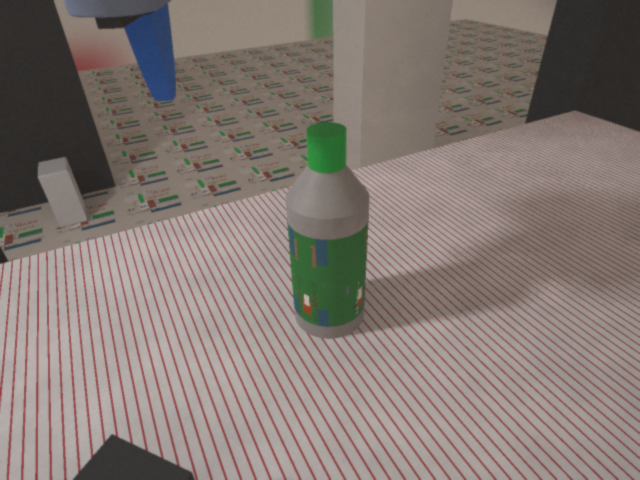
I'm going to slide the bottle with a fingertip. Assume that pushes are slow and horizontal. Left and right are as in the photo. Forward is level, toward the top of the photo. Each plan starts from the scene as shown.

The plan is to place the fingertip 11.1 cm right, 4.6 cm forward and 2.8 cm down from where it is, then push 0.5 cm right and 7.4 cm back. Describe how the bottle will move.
It starts to tip over.

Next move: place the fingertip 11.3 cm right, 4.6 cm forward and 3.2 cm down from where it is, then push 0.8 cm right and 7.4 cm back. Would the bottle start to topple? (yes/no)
yes

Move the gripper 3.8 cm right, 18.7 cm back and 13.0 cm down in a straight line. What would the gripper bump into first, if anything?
The box

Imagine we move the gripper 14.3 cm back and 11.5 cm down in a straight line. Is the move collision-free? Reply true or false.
true
